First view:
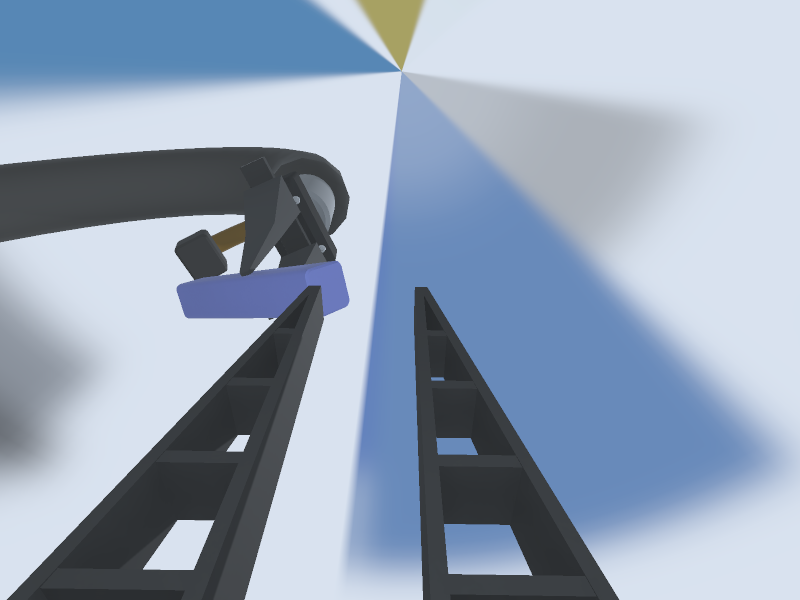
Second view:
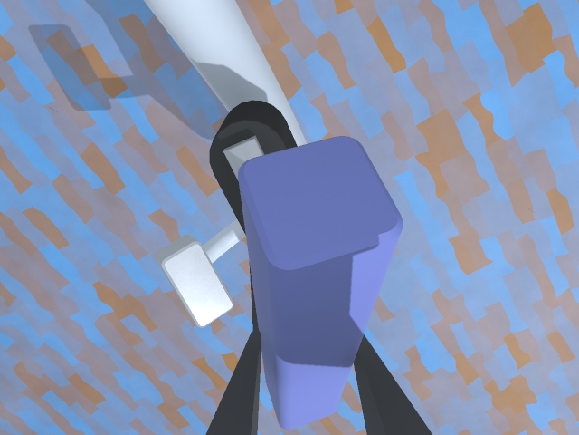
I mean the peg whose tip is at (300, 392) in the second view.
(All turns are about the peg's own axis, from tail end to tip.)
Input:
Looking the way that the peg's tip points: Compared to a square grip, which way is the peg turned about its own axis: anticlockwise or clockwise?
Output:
anticlockwise
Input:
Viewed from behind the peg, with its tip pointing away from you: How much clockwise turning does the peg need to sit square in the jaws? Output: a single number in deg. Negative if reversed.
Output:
18
